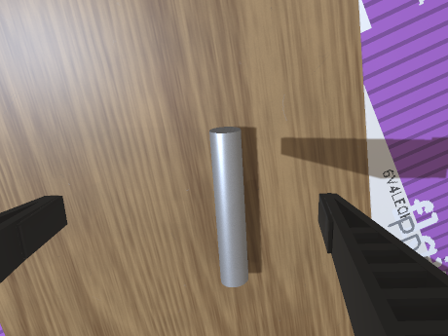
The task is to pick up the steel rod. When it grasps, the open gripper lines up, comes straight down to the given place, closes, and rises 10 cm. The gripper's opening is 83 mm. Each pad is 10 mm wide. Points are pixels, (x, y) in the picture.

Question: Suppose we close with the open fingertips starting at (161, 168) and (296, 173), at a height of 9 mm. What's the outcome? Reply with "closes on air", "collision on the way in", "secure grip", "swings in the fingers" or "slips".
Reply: secure grip
